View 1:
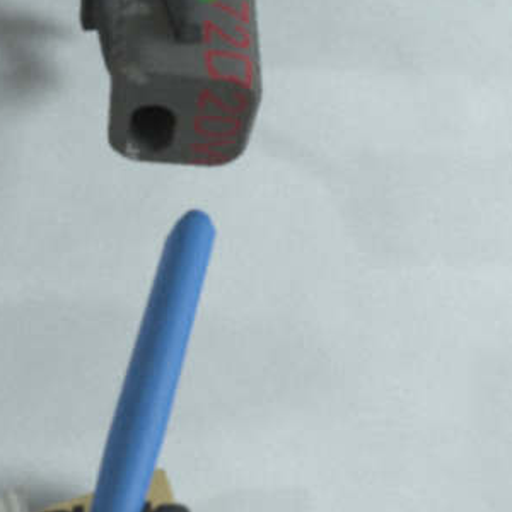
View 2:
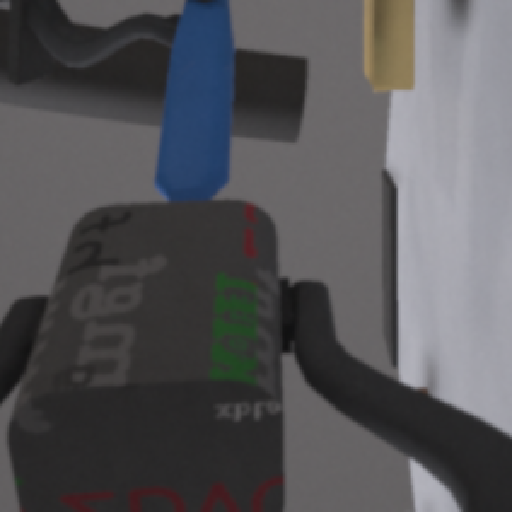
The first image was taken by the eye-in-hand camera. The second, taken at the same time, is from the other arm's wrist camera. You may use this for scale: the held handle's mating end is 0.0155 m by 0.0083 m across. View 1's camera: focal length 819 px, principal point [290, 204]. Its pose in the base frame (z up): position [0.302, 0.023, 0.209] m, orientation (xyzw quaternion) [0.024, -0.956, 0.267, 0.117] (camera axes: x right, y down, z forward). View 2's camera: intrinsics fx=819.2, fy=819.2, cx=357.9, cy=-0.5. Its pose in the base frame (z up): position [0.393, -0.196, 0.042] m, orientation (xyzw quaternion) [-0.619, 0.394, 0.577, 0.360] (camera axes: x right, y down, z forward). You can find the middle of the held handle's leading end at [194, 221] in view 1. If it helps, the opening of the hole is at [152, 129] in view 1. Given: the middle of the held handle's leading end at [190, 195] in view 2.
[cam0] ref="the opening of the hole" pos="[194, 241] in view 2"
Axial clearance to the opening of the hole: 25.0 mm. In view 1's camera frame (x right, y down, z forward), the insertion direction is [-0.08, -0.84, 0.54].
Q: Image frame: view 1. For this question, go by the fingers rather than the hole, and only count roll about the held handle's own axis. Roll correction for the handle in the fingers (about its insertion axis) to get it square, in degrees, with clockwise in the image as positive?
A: -20°
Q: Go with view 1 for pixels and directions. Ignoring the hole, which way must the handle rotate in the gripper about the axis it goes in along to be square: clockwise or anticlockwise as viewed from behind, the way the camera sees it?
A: anticlockwise
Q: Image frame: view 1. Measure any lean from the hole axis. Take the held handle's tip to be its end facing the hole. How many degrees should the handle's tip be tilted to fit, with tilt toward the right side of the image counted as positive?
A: -14°
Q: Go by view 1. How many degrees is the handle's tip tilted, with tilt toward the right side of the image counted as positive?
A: 14°
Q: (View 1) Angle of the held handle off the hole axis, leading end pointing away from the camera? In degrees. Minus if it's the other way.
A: 1
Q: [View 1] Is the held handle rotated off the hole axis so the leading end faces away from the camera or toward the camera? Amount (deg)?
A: Away, 1°
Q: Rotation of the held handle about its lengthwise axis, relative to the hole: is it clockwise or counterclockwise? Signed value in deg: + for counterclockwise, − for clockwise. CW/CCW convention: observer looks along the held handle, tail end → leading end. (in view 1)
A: -11
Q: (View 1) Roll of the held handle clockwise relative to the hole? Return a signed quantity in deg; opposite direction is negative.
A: 11
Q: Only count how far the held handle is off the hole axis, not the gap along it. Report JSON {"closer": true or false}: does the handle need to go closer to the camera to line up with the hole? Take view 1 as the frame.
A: {"closer": false}
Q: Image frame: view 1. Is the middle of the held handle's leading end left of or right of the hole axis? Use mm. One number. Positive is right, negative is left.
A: 9
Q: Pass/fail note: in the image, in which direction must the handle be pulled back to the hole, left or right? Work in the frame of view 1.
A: Left
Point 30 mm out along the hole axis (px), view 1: [149, 247]
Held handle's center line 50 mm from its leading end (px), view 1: [128, 461]
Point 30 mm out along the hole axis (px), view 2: [204, 145]
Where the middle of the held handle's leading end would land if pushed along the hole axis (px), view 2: [180, 282]
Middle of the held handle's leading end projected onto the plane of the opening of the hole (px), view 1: [193, 124]
